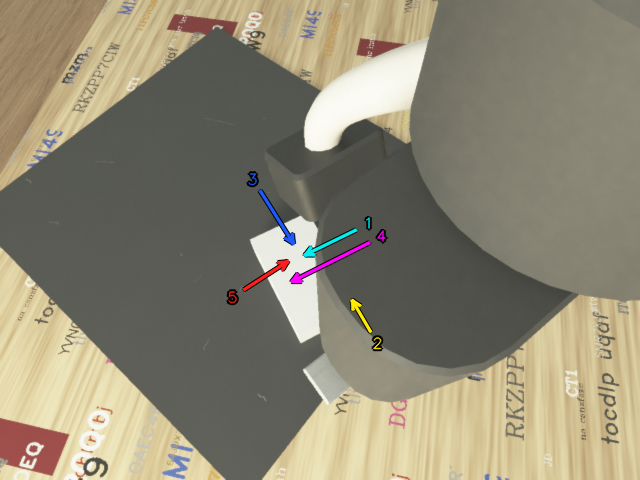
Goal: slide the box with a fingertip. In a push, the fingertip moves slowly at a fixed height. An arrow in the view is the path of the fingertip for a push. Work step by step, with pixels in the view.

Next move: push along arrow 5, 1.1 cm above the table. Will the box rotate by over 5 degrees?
Center of mass: [304, 276]
Path: [244, 289] to [287, 261]
Looking along the push, its line passes 1.7 cm left of the center of mass.
Pushing on the left turns it clockwise.
Answer: Yes
